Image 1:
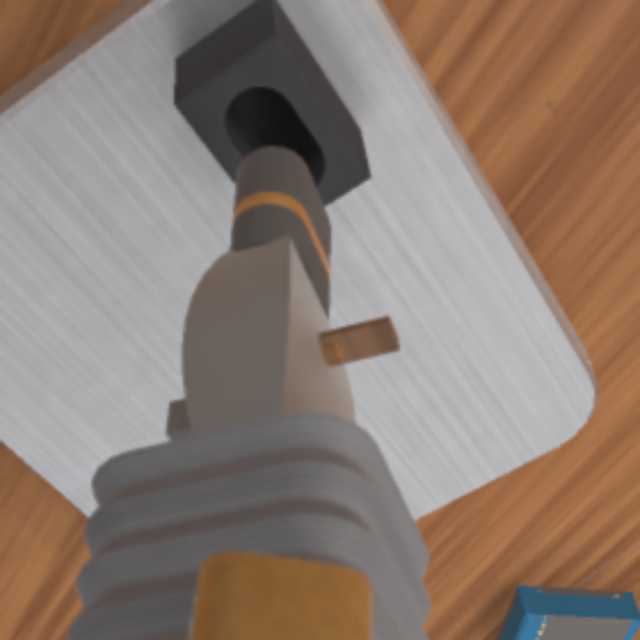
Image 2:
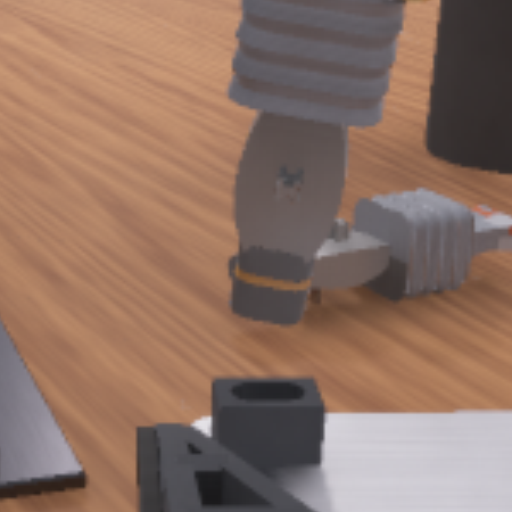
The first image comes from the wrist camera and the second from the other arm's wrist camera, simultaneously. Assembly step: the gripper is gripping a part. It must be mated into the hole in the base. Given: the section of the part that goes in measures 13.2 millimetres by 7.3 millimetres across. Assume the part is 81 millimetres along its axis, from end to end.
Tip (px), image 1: x=284, y=200
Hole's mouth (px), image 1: x=276, y=144
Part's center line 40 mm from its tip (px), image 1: x=267, y=518
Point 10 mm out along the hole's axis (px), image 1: x=281, y=189
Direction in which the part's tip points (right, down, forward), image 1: [0.01, -0.84, 0.55]
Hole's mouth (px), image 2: x=268, y=391
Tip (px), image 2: x=265, y=311
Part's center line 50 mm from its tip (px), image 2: x=318, y=33
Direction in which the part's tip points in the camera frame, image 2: [-0.11, 0.79, 0.61]
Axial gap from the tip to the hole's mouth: 15.1 mm
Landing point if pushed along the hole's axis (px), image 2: x=261, y=389
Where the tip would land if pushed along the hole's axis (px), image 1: x=276, y=130

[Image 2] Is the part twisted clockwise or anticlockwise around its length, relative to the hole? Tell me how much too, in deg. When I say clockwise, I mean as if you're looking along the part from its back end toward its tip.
Clockwise, 13.0°

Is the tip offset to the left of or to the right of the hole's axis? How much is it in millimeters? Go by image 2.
Left, 1.3 mm

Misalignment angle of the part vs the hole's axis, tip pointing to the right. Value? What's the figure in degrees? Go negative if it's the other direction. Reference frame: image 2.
-6.4

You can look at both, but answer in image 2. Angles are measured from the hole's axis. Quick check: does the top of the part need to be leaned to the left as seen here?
Yes.

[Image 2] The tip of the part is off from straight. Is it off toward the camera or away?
away

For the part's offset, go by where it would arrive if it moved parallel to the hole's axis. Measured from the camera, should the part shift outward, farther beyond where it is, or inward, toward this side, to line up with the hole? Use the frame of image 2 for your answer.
Inward

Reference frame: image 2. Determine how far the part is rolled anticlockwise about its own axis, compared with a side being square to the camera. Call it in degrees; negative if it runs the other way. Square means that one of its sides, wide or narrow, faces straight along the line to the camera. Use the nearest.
-1.1
